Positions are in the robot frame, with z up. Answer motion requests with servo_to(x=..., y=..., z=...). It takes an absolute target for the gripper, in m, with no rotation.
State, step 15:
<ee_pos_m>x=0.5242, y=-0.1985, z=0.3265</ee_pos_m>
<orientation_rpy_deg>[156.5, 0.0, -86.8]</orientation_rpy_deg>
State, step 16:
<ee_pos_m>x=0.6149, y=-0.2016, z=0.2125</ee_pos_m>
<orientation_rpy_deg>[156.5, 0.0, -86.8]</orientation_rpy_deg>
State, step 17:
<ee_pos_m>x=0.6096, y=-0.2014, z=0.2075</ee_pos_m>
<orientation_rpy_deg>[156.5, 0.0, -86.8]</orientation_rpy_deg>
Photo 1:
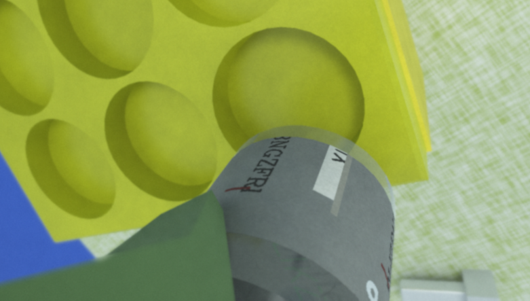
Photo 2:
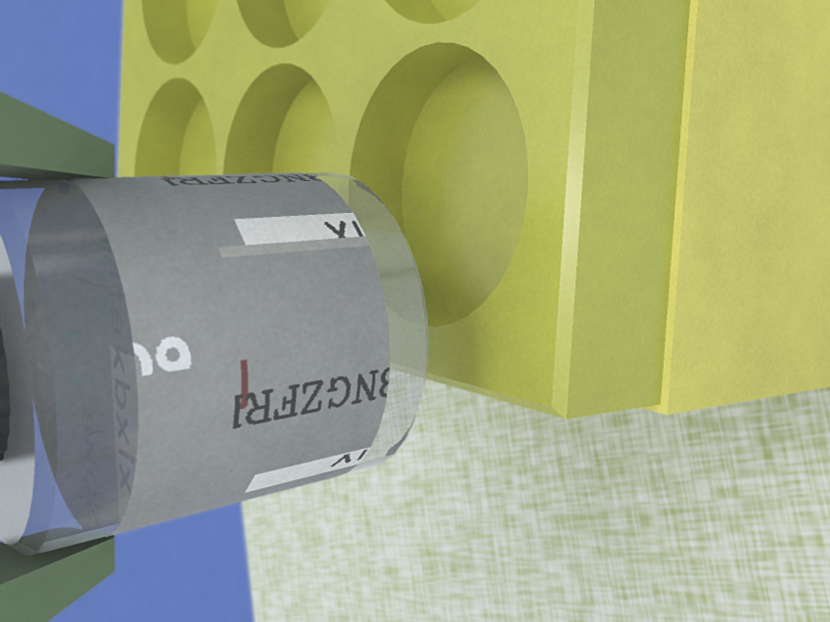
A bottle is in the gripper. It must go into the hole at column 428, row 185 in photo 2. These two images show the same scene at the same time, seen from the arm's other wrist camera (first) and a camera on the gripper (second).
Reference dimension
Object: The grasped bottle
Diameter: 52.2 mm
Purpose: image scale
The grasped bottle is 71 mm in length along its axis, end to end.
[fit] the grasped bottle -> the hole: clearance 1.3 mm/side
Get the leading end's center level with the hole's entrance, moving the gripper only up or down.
servo_to(x=0.6096, y=-0.2014, z=0.1870)
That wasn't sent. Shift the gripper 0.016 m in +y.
servo_to(x=0.6096, y=-0.1854, z=0.2075)
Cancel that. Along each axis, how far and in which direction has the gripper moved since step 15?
x=0.0854, y=-0.0029, z=-0.1190
